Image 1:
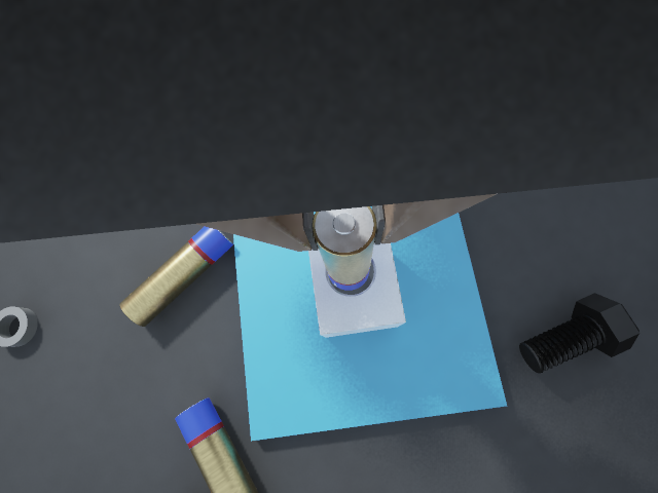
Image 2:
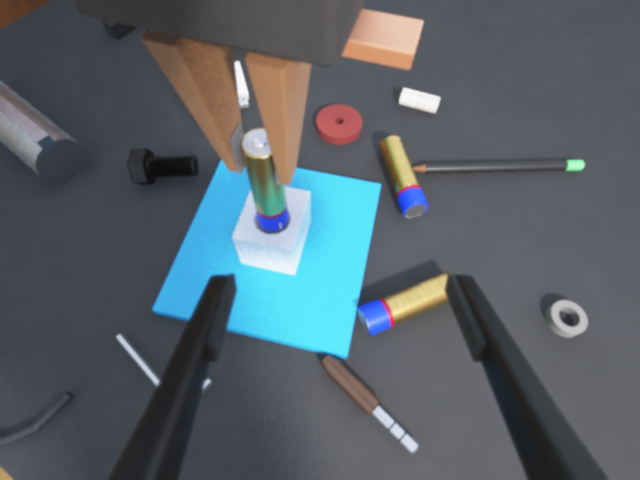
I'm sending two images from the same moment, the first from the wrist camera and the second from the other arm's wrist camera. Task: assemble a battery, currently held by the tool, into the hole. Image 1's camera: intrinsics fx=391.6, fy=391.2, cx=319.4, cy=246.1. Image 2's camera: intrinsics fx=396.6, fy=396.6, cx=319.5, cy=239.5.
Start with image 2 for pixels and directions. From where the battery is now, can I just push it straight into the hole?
Yes. It's lined up and straight, so slide it straight in.
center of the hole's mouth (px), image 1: (350, 271)
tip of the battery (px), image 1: (348, 269)
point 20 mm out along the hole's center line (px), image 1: (349, 261)
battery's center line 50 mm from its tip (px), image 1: (345, 238)
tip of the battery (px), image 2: (273, 217)
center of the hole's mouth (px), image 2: (272, 218)
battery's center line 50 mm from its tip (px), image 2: (263, 163)
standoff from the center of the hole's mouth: 1.8 mm
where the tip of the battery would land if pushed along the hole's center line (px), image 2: (273, 219)
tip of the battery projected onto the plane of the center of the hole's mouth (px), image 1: (348, 270)
